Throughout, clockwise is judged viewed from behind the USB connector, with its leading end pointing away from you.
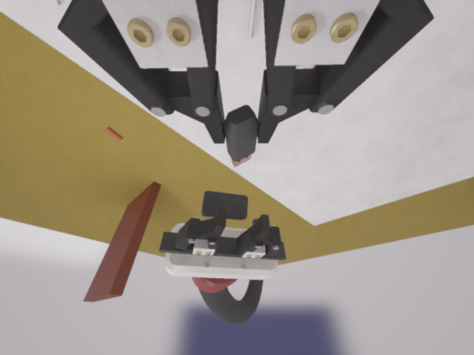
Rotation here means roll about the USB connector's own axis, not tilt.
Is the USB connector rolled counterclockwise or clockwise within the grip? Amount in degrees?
counterclockwise, 29°

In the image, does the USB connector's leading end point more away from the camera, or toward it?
away
